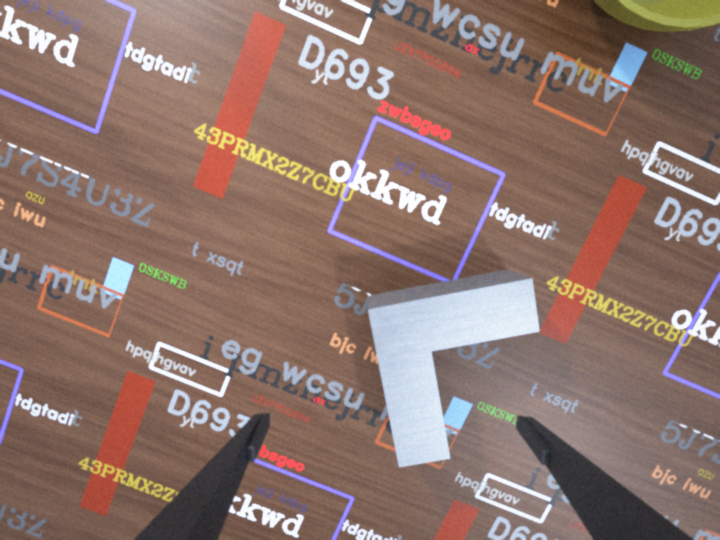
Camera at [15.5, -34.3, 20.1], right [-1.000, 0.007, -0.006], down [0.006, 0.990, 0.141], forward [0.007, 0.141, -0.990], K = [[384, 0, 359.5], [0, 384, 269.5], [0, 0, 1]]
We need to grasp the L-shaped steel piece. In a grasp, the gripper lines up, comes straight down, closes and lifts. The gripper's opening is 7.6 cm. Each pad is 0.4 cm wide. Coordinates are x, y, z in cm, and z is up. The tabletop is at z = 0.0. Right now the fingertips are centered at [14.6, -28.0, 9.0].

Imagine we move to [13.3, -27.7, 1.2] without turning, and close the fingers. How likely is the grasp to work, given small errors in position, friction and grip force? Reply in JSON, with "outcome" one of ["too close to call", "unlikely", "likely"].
{"outcome": "likely"}

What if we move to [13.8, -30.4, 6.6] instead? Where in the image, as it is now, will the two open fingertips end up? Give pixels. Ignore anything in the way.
[305, 322] and [514, 324]

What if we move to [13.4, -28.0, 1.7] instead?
[328, 342] and [481, 343]
